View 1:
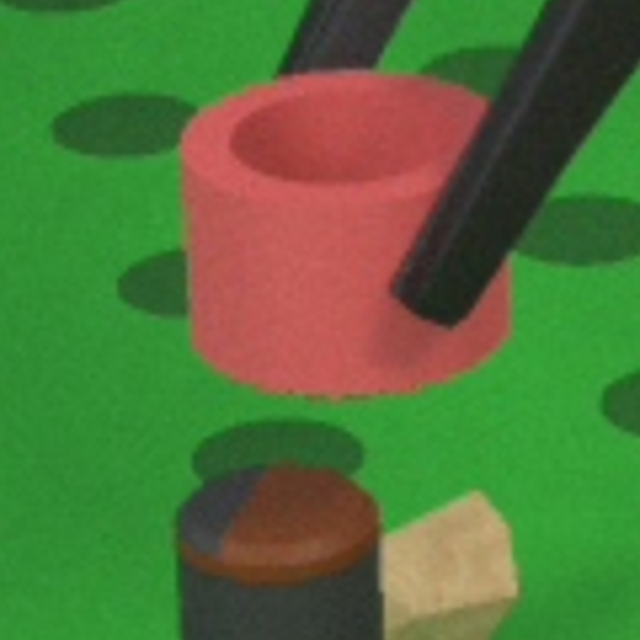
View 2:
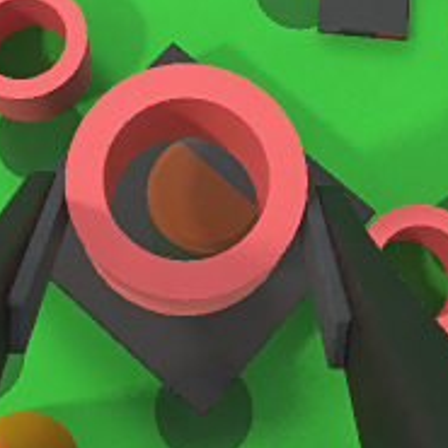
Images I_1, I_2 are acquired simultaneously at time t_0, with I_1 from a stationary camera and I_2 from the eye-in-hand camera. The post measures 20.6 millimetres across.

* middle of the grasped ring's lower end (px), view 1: (349, 326)
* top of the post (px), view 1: (275, 503)
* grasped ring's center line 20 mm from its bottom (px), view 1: (341, 139)
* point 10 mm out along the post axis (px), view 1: (271, 413)
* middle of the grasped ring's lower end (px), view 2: (184, 208)
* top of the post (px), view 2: (208, 190)
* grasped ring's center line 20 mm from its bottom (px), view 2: (186, 177)
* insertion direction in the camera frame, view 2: [-0.03, 0.32, 0.95]
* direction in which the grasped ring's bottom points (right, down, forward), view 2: [-0.03, 0.32, 0.95]
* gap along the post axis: 1.97 cm
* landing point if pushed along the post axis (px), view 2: (183, 231)
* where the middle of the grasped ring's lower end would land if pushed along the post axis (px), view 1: (356, 503)
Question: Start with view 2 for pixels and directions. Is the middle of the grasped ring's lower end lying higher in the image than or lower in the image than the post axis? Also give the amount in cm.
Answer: lower, 0.70 cm
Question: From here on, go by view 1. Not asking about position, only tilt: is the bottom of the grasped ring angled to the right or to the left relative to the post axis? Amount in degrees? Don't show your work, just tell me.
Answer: 0°
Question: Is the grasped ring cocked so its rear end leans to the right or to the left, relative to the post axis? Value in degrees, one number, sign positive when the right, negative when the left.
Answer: 0
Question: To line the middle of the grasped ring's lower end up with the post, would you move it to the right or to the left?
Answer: left
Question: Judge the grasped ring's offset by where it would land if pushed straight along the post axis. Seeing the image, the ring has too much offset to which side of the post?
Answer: The right
